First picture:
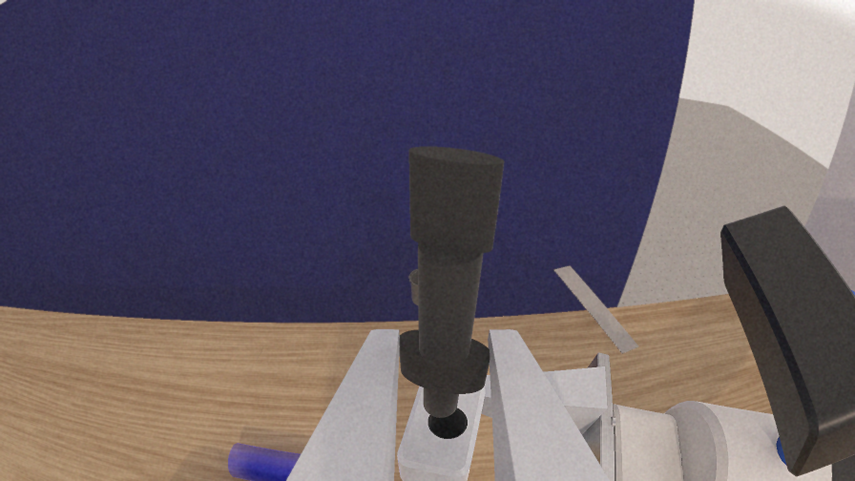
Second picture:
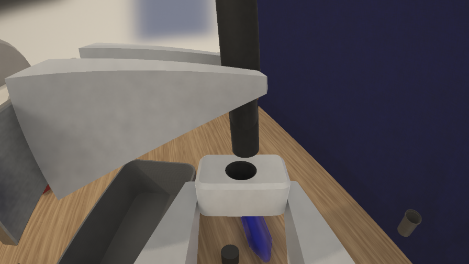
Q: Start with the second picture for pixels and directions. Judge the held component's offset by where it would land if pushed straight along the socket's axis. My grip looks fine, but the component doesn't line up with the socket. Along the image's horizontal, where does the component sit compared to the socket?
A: To the right of it.
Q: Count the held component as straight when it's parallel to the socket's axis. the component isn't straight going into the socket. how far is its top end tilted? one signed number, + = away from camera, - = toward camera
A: -2°
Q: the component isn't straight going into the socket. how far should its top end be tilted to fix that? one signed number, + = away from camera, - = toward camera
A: +2°
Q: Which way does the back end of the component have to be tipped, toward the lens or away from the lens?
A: Away from the lens
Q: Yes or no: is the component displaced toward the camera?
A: No
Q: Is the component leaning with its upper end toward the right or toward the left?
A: Its upper end is leaning toward the left.
